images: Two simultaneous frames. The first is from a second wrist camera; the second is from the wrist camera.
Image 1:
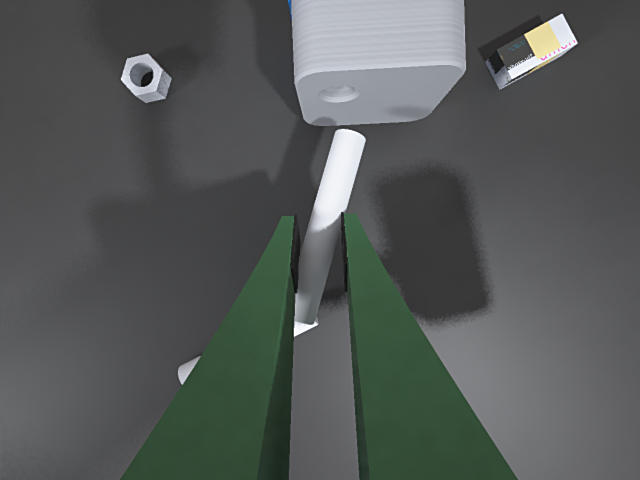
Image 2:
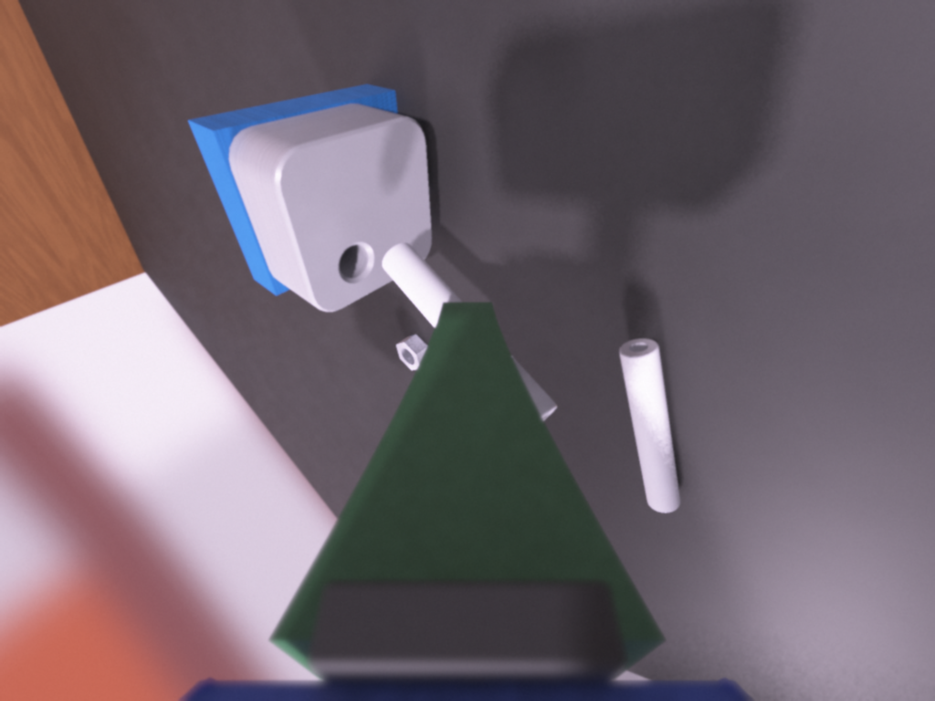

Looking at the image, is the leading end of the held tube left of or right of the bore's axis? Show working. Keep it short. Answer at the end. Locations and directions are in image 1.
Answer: Tip at (350, 136), bore at (338, 94)
Gap along the axis ≈ 14.0 mm
Pushed straight in, it lands at (349, 102)
Its miss has a component of 9.8 px right
Scale that way ≈ 2.55 px/mm
Offset = 9.8 / 2.55 = 3.8 mm
Answer: right
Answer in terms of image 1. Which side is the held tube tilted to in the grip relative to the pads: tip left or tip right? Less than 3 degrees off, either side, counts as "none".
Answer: right
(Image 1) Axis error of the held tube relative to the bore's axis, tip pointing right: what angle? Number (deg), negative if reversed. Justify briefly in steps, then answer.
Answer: Tip at (350, 136)
50 mm back along its center line: (316, 254)
If it were straight, that would be at (354, 259)
The difference has a component of 37.3 px left
At about 2.48 px/mm, that's 37.3 / 2.48 = 15.0 mm
Its back end leans asin(15.0 / 50) = 17° that way, so its tip points right
Answer: 17
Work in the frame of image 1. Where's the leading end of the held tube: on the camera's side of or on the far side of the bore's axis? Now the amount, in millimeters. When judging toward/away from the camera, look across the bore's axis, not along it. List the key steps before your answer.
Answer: Image 1: tip at (350, 136), bore at (338, 94)
Image 2: tip at (397, 257), bore at (356, 263)
Let g be the gap along the axis, d the offset away from image 1's camera, and s the offset to the right in image 1
s ≈ 3.8 mm
In image 1 it looks 16.1 mm out along the axis: 0.93 g + 0.36 d - 0.01 s = 16.1
In image 2 it looks -9.1 mm across the axis (down is positive): -0.77 d - 0.63 s = -9.1
Solving: g = 14.0 mm, d = 8.7 mm
Answer: 8.7 mm to the far side
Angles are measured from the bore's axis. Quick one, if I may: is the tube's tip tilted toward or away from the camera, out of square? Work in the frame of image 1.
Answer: Away
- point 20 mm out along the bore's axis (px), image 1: (340, 147)
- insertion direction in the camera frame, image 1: [-0.04, -1.00, -0.03]
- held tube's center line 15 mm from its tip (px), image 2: (422, 284)
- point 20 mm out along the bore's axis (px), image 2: (392, 283)
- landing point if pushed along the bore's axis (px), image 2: (372, 244)
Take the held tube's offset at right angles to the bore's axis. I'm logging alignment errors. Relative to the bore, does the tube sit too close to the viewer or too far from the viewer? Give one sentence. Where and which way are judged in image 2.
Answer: It sits too far from the viewer.
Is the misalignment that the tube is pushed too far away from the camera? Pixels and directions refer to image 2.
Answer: Yes
